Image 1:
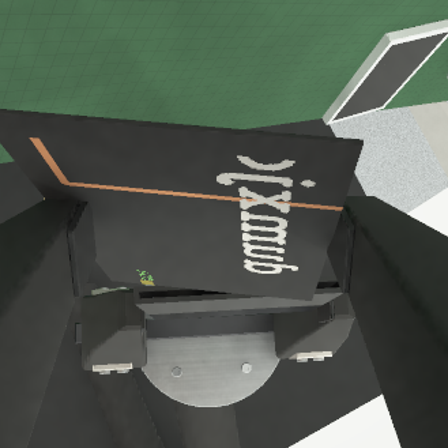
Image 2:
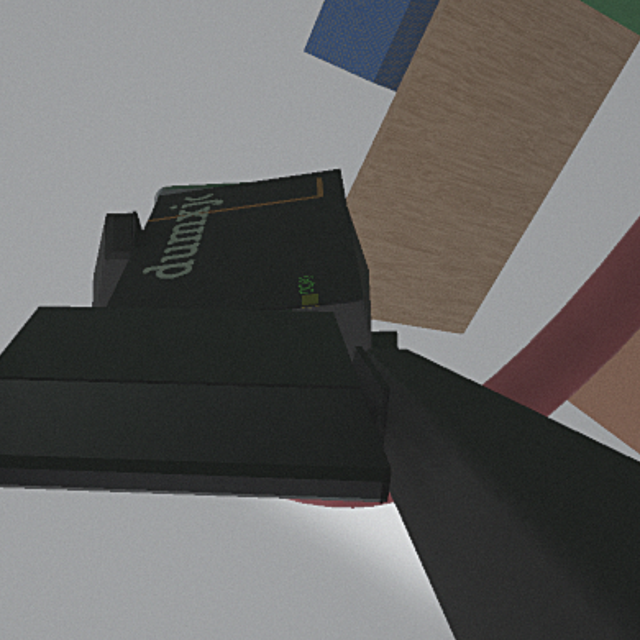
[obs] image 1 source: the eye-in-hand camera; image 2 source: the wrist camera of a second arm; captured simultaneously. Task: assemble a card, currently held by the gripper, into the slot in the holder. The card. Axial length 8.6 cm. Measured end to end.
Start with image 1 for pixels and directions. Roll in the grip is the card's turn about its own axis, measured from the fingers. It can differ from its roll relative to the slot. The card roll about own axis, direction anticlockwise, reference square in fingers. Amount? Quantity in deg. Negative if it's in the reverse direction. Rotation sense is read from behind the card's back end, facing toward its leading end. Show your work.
Across its leading end, its midline runs from (117, 279) to (306, 299)
Square in the fingers, that would run from (115, 292) to (306, 286)
So it's rolled about 8° clockwise
=> -8

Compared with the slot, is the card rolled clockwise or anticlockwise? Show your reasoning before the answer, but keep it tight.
Across its leading end, its midline runs from (117, 279) to (306, 299)
Matched to the slot, that would run from (115, 295) to (306, 283)
So it's rolled about 10° clockwise
=> clockwise

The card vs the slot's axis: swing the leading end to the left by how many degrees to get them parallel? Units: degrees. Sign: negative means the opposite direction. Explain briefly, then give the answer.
Leading end at (211, 289)
50 mm back along its center line: (192, 221)
If it were straight, that would be at (209, 257)
The difference has a component of 17.6 px to the left
At about 5.27 px/mm, that's 17.6 / 5.27 = 3.3 mm
Its back end leans asin(3.3 / 50) = 4° that way, so its leading end points to the right
=> 4

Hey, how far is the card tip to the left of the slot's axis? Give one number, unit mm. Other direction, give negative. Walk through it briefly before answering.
Leading end at (211, 289), slot at (240, 289)
Gap along the axis ≈ 3.3 mm
Pushed straight in, it lands at (211, 290)
Its miss has a component of 29.2 px to the left
Scale that way ≈ 3.66 px/mm
Offset = 29.2 / 3.66 = 8.0 mm
=> 8.0

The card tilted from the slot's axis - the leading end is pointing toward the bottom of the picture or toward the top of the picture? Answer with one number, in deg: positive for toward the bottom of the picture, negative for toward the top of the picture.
8

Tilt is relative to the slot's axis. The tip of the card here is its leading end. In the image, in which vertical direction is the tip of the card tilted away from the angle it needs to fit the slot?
Down
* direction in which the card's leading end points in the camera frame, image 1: [0.03, 0.34, 0.94]
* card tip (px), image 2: (224, 315)
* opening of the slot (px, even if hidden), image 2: (183, 320)
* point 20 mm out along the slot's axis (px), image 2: (190, 291)
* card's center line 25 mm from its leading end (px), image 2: (233, 265)
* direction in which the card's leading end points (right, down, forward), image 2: [-0.14, 0.53, -0.84]
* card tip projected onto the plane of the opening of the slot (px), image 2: (224, 320)

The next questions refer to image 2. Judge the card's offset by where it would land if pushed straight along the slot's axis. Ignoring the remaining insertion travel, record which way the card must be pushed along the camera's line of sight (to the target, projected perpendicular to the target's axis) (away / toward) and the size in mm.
Away, 1.0 mm

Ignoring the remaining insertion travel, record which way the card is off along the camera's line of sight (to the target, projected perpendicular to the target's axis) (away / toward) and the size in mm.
Toward, 1.0 mm
